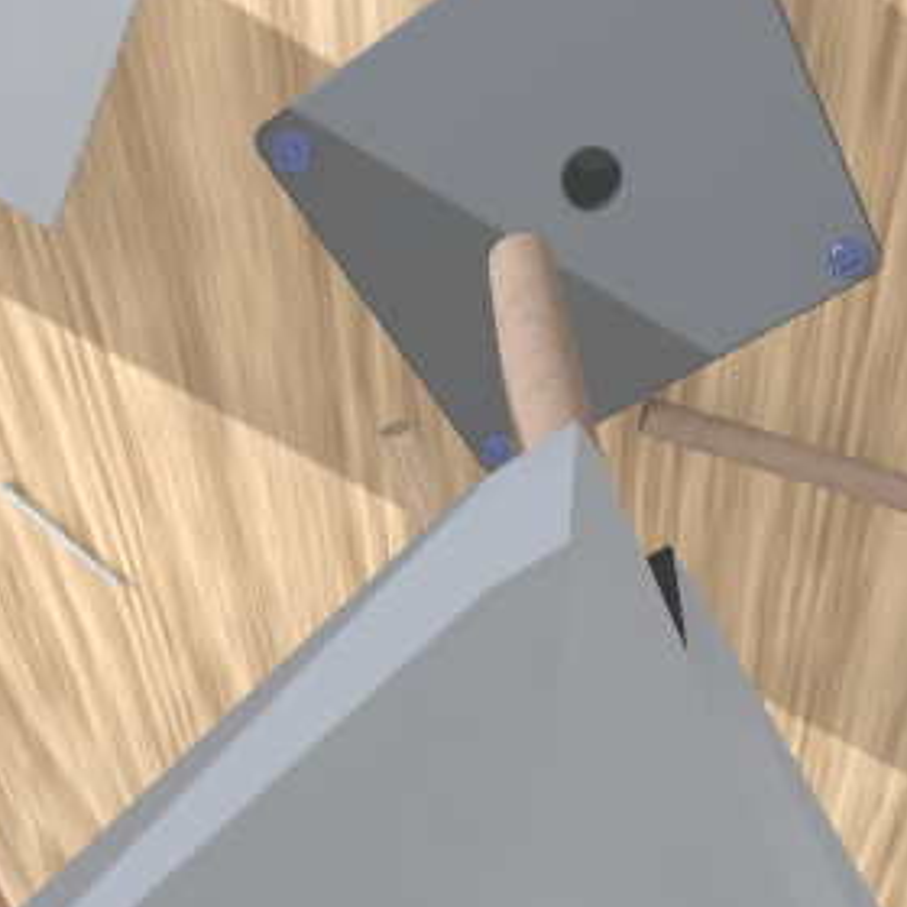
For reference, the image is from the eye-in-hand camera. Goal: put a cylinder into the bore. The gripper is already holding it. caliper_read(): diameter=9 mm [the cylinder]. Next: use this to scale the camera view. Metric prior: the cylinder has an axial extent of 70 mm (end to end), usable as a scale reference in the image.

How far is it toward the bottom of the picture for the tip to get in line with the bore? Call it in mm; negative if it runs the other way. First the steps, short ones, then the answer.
Tip at (521, 262), bore at (593, 181)
Gap along the axis ≈ 31.1 mm
Pushed straight in, it lands at (533, 210)
Its miss has a component of 29.1 px toward the bottom of the picture
Scale that way ≈ 6.61 px/mm
Offset = 29.1 / 6.61 = 4.4 mm
Final answer: -4.4
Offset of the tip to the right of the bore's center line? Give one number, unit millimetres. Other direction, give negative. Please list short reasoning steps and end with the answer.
Tip at (521, 262), bore at (593, 181)
Gap along the axis ≈ 31.1 mm
Pushed straight in, it lands at (533, 210)
Its miss has a component of 59.7 px left
Scale that way ≈ 6.24 px/mm
Offset = 59.7 / 6.24 = 9.6 mm
Final answer: -9.6
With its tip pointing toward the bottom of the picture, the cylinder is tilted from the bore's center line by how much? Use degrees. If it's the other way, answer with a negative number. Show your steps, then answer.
Tip at (521, 262)
30 mm back along its center line: (544, 385)
If it were straight, that would be at (503, 337)
The difference has a component of 50.4 px toward the bottom of the picture
At about 8.72 px/mm, that's 50.4 / 8.72 = 5.8 mm
Its back end leans asin(5.8 / 30) = 11° that way, so its tip points toward the top of the picture
Final answer: -11
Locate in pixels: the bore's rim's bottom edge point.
(593, 212)
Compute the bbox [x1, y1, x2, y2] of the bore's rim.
[563, 149, 622, 212]
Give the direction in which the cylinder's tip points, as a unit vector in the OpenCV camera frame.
[-0.13, -0.70, 0.70]
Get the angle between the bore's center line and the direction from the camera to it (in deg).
11 deg
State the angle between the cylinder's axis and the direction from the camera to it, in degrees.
26 deg
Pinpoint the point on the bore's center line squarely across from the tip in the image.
(592, 228)
